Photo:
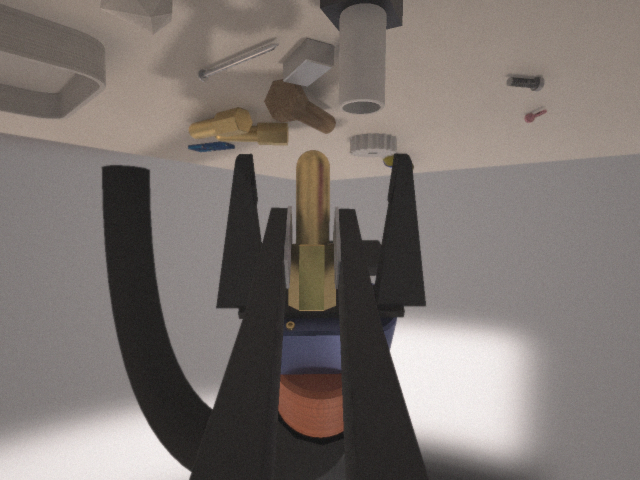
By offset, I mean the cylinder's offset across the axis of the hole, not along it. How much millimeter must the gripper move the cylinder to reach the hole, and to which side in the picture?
19 mm to the right

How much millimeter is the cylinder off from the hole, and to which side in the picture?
19 mm to the left

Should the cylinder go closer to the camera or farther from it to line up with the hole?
Closer

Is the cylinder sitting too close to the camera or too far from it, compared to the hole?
Too far
